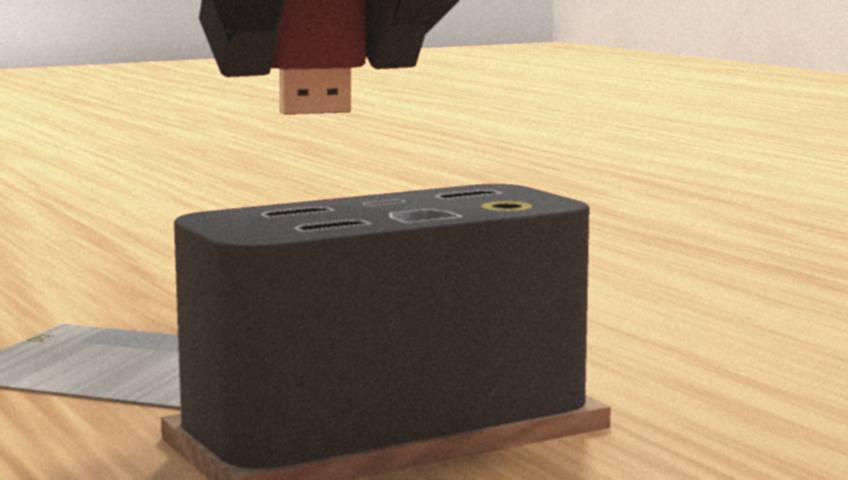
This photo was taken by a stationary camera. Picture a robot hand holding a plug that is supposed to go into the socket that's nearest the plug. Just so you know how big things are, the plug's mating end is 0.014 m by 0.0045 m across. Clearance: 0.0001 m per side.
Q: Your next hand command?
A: Turn the plug 5 deg anticlockwise, as seen from its top. Shift the plug 3.0 mm to the right and 1.4 mm away from the viewer. Then push it straight in.

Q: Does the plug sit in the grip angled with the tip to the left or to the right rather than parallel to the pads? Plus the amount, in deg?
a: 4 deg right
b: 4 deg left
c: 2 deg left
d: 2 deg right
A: c
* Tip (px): (313, 112)
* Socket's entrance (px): (330, 225)
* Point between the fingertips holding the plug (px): (308, 42)
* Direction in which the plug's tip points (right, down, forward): [-0.01, 0.98, 0.20]
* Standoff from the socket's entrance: 22.8 mm
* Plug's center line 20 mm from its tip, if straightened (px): (311, 9)
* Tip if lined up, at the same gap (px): (329, 111)
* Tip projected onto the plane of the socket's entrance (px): (315, 226)
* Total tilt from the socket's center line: 1 deg
